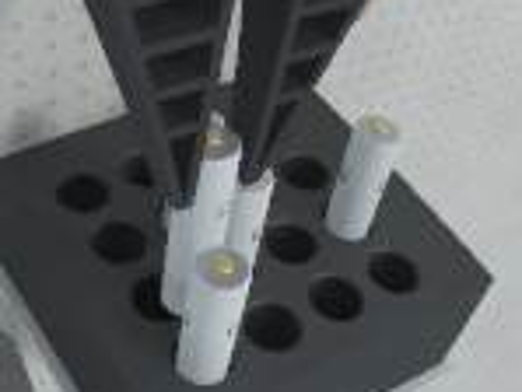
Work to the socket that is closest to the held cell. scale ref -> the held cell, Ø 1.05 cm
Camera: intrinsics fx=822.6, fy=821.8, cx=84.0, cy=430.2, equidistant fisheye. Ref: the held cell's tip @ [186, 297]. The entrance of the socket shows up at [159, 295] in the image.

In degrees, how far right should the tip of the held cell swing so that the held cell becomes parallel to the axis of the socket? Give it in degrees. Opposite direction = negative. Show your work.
Tip at [186, 297]
30 mm back along its center line: [202, 197]
If it were straight, that would be at [202, 197]
The difference has a component of 0.0 px left
At about 5.59 px/mm, that's 0.0 / 5.59 = 0.0 mm
Its rear end leans asin(0.0 / 30) = 0° that way
Answer: 0

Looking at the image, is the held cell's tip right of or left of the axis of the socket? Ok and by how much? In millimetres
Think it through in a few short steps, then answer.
Tip at [186, 297], socket at [159, 295]
Gap along the axis ≈ 1.5 mm
Pushed straight in, it lands at [185, 301]
Its miss has a component of 26.5 px right
Scale that way ≈ 4.77 px/mm
Offset = 26.5 / 4.77 = 5.6 mm
Answer: right, 5.6 mm

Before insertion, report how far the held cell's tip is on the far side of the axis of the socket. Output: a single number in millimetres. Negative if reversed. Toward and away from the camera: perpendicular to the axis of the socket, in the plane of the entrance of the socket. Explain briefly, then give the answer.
Tip at [186, 297], socket at [159, 295]
Gap along the axis ≈ 1.5 mm
Pushed straight in, it lands at [185, 301]
Its miss has a component of 2.5 px towards the camera
Scale that way ≈ 3.77 px/mm
Offset = 2.5 / 3.77 = 0.7 mm
Answer: -0.7
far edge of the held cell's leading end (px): [188, 279]
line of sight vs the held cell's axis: 38 degrees
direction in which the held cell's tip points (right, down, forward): [0.01, 0.47, 0.88]
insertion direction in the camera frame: [0.01, 0.47, 0.88]
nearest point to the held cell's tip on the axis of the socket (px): [160, 291]
